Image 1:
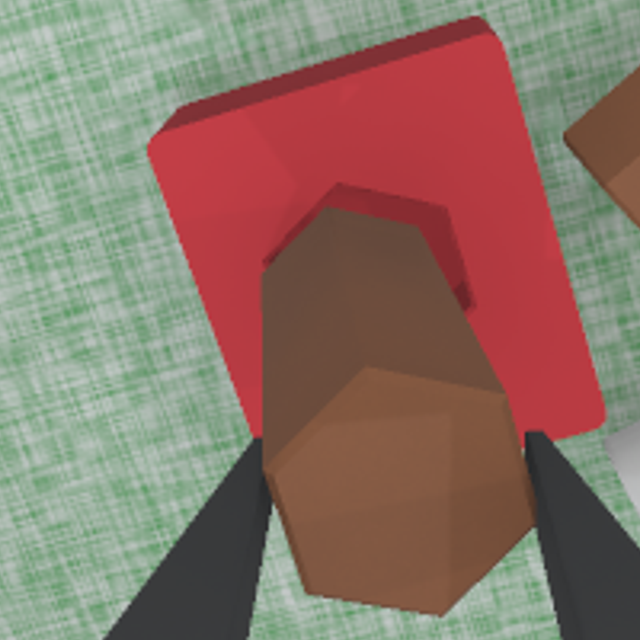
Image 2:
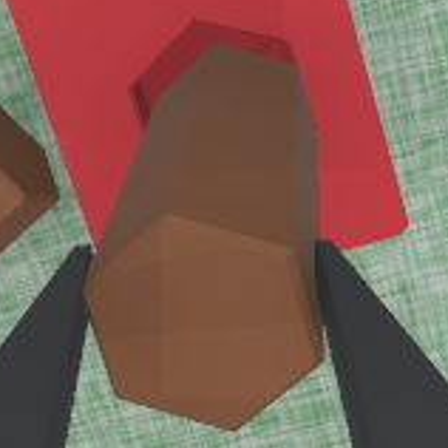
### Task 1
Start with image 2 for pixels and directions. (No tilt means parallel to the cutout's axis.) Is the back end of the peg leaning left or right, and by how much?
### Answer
Left, 6°

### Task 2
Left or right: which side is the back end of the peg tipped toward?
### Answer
Left

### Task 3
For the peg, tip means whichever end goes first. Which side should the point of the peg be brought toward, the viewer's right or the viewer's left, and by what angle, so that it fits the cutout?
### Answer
The viewer's left, 6°

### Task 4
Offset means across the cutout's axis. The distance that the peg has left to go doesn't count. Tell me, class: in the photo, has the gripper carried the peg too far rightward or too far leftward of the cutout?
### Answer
It has carried it too far rightward.
